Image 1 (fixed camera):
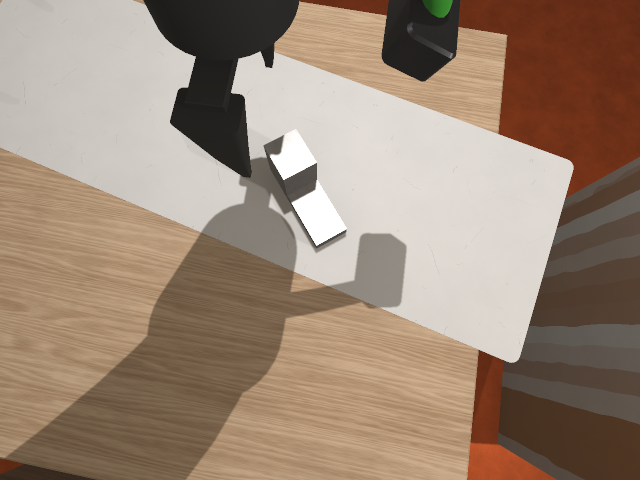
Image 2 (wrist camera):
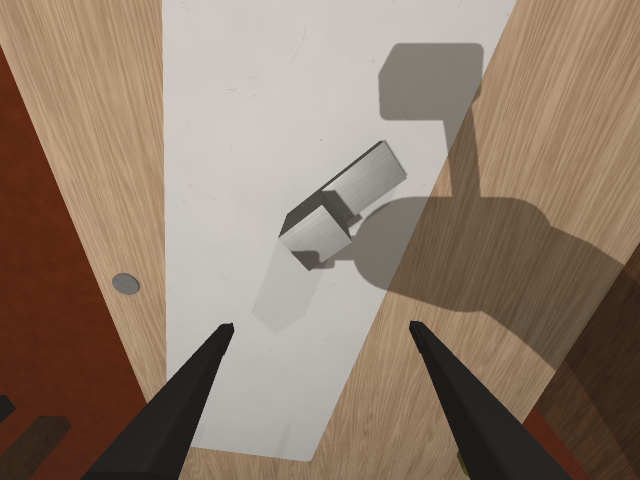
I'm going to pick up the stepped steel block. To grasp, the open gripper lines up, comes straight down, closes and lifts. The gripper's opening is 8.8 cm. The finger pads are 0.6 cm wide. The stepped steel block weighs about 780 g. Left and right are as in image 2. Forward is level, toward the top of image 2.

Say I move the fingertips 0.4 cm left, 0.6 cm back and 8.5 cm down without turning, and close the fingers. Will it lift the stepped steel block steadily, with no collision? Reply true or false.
false

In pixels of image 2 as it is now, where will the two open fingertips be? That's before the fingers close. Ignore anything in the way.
[262, 256] and [368, 255]
